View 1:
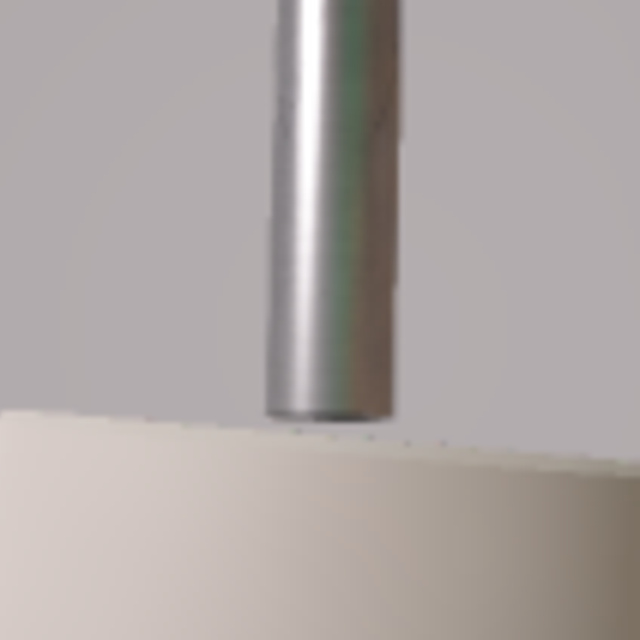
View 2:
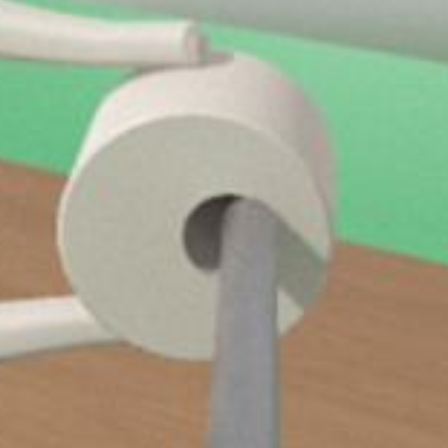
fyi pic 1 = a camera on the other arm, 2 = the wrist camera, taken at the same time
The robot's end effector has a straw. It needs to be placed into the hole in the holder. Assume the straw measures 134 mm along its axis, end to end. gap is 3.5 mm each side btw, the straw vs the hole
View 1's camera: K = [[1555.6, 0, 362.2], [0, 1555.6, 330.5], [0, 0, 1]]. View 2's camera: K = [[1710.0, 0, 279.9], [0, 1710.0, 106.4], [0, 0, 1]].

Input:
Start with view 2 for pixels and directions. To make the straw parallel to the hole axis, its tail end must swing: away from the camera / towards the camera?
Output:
Away

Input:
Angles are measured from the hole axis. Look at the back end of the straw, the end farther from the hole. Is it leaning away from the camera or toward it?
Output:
Toward it

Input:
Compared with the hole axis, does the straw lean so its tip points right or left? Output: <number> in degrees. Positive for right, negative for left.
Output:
-2

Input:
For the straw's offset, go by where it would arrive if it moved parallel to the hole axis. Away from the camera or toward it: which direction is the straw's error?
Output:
Toward the camera.

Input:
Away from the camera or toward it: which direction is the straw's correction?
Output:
Away from the camera.

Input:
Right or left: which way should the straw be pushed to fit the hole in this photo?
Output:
It should be pushed to the left.

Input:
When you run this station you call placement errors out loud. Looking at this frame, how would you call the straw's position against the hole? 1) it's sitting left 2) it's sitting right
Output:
2
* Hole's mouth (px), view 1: [371, 439]
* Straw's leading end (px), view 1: [329, 417]
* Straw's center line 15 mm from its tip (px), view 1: [334, 200]
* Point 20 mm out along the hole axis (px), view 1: [396, 139]
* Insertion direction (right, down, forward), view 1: [-0.08, 0.99, -0.07]
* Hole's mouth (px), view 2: [229, 238]
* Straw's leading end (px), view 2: [248, 223]
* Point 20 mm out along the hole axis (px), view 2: [220, 291]
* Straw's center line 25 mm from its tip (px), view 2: [247, 280]
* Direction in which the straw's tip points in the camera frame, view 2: [-0.01, -0.28, 0.96]
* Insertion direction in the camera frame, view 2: [0.04, -0.34, 0.94]
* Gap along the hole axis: 1 mm
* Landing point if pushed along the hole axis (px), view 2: [249, 220]
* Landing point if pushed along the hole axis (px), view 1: [327, 435]

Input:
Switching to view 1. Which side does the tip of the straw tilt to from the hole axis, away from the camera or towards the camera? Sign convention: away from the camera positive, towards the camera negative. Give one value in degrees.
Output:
-3
